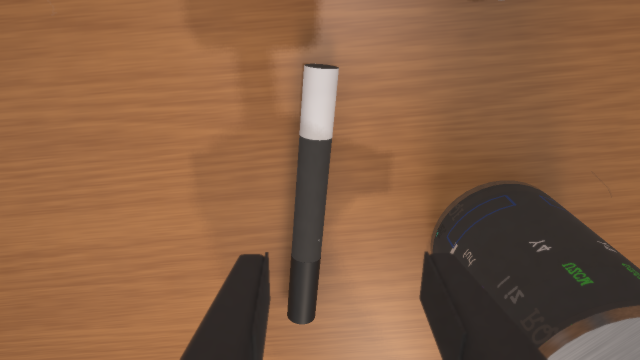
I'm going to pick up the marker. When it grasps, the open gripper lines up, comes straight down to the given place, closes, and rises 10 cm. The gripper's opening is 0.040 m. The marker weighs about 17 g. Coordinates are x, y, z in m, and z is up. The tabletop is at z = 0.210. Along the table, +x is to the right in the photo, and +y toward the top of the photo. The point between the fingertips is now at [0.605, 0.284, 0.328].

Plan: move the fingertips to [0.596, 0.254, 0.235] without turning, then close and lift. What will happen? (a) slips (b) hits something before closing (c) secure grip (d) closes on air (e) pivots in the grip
d

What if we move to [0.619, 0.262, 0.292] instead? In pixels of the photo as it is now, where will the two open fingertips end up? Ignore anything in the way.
[321, 271] and [433, 270]

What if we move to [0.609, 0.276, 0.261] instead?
[294, 199] and [392, 199]

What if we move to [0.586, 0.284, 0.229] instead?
[245, 154] and [331, 154]
